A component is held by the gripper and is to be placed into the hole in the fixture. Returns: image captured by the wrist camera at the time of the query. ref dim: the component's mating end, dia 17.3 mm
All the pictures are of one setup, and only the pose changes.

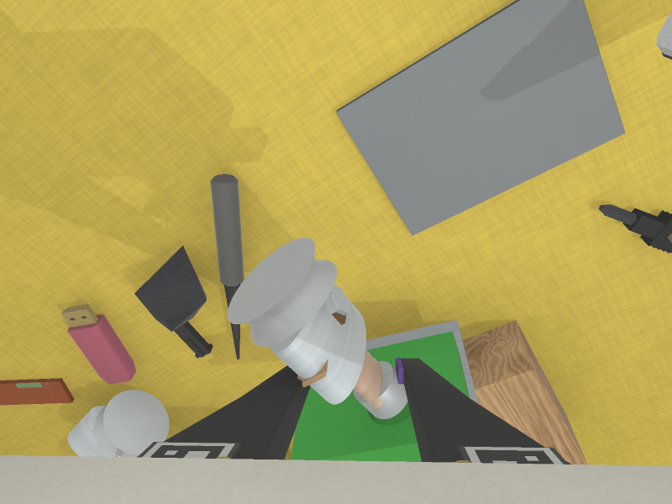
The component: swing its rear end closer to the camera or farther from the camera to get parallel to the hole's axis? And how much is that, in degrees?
closer, 5°

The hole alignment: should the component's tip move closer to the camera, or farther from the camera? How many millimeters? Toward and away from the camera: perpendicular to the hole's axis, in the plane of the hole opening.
farther, 3.3 mm

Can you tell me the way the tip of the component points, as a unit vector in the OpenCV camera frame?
[0.61, 0.68, 0.40]

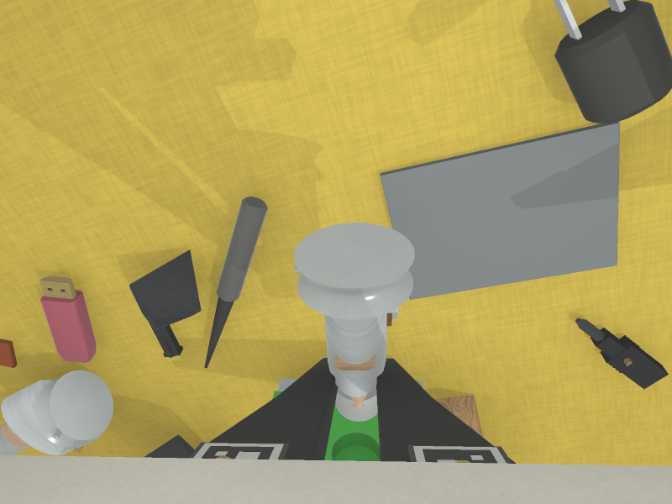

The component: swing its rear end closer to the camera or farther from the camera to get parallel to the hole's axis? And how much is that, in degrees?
farther, 2°

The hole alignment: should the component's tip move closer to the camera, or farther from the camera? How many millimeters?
closer, 0.8 mm

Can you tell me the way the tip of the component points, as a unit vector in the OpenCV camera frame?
[0.05, 0.84, 0.54]

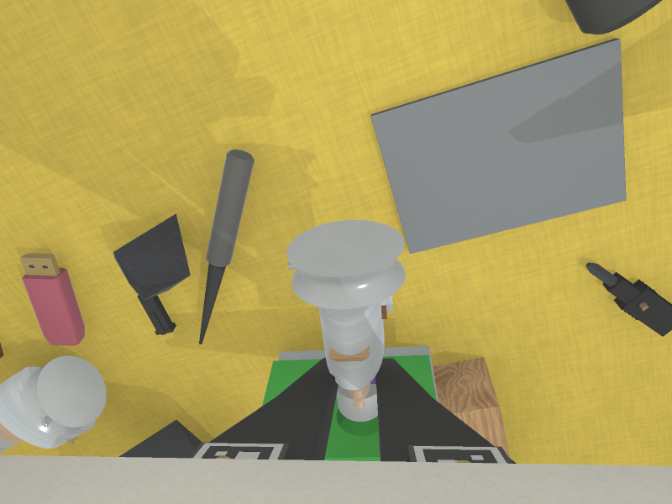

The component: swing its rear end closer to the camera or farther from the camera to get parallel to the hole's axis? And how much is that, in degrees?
0°

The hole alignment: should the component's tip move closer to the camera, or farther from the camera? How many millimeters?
closer, 0.4 mm

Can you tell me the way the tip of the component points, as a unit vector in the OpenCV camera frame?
[0.10, 0.87, 0.48]

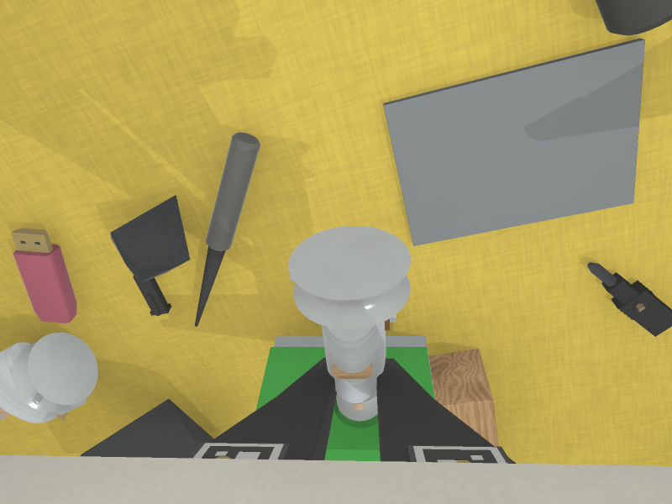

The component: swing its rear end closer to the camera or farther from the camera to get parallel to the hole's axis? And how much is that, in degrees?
farther, 3°

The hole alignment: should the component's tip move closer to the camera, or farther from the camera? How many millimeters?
0.0 mm

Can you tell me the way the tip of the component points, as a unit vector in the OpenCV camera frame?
[0.08, 0.81, 0.58]

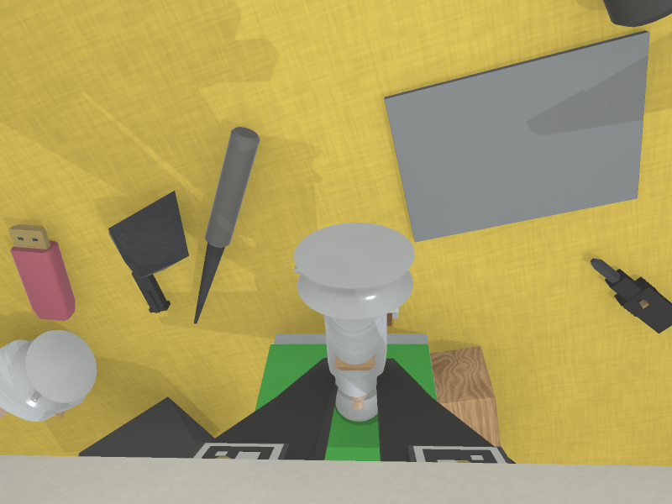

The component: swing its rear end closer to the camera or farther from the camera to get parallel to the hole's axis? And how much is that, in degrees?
0°

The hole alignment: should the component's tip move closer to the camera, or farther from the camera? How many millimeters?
0.0 mm

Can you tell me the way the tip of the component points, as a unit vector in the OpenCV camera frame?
[0.05, 0.84, 0.54]

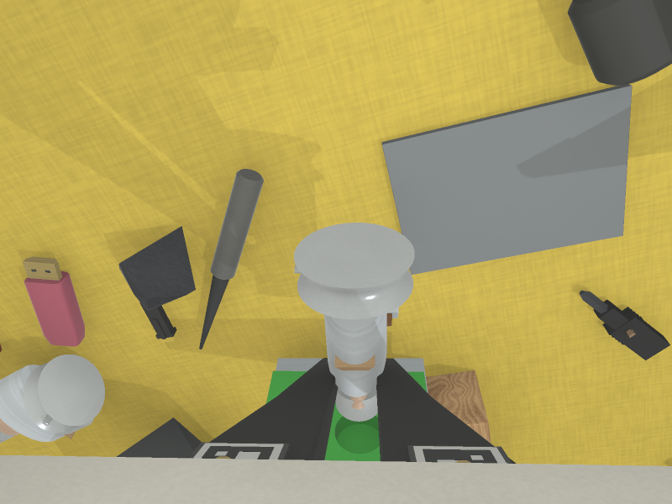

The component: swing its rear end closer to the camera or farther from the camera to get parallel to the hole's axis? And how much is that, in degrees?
0°

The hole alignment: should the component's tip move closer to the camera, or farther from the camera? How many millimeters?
0.0 mm

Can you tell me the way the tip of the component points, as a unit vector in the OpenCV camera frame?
[0.05, 0.84, 0.54]

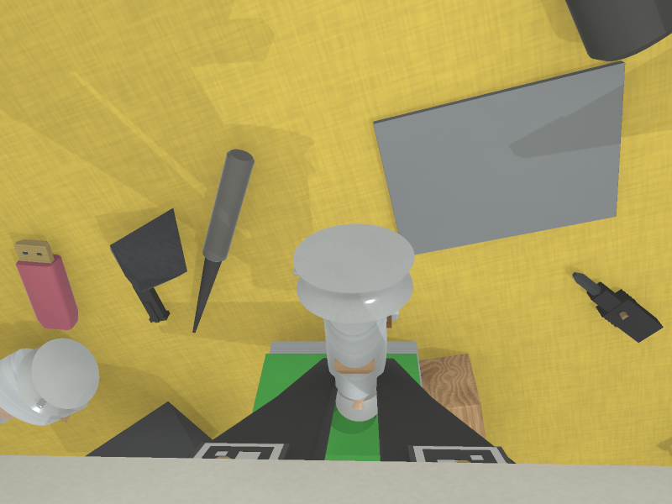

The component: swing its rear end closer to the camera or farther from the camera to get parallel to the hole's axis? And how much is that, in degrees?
0°

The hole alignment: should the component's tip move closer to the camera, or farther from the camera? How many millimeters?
farther, 3.9 mm

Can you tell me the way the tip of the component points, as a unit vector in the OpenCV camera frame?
[0.05, 0.83, 0.56]
